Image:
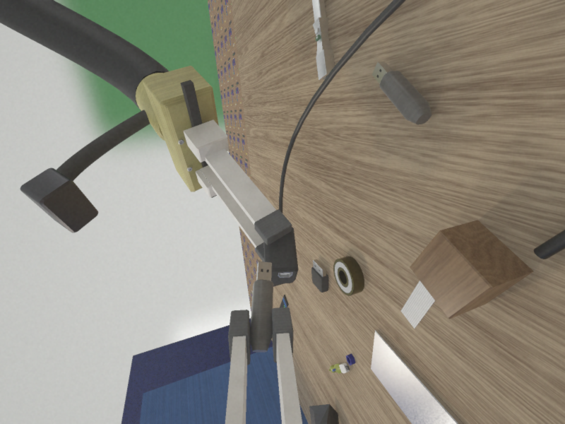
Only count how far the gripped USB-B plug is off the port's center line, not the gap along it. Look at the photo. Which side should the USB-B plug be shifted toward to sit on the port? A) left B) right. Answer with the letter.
B
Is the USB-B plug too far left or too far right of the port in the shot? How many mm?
Left, 13.1 mm
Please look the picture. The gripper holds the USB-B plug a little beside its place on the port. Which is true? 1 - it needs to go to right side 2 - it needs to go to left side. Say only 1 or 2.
1
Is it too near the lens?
Yes
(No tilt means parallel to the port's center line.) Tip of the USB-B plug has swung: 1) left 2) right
2
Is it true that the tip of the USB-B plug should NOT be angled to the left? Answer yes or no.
no
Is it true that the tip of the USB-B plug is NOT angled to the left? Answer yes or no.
yes
